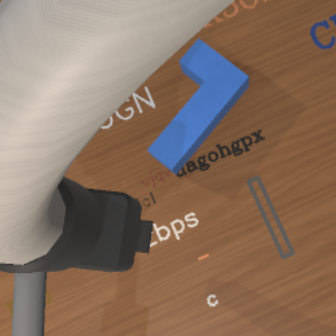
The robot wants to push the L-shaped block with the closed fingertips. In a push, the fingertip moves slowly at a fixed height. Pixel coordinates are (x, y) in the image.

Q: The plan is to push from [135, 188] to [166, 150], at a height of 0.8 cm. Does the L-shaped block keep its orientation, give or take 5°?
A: Yes.
